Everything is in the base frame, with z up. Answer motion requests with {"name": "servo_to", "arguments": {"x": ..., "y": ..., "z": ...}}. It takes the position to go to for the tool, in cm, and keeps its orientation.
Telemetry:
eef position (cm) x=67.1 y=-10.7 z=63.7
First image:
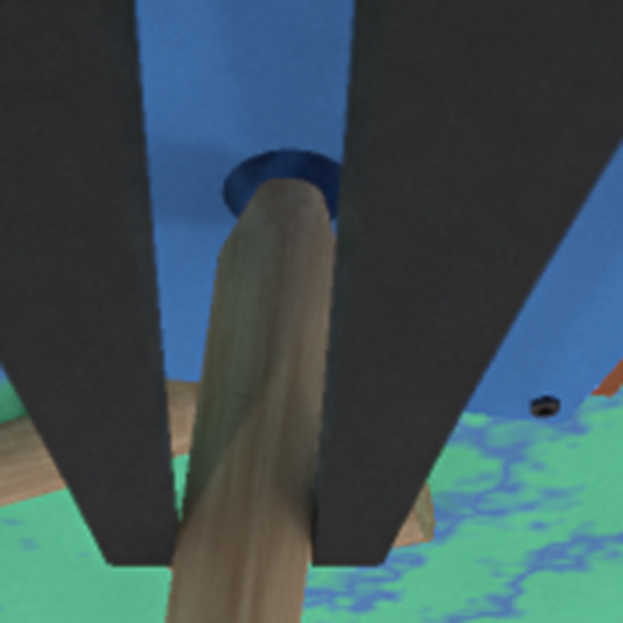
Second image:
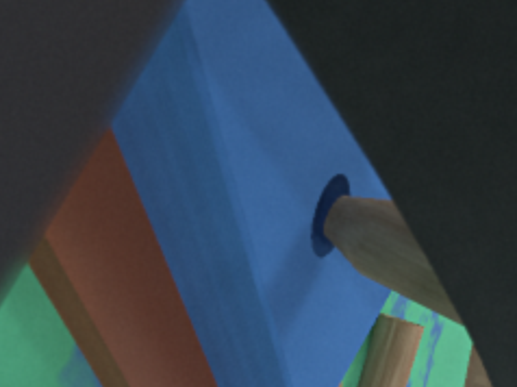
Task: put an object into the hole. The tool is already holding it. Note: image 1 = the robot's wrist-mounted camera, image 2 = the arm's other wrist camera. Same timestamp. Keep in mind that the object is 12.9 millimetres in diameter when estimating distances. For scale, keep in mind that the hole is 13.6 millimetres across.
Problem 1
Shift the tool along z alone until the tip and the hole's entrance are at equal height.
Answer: {"name": "servo_to", "arguments": {"x": 67.1, "y": -10.7, "z": 63.6}}
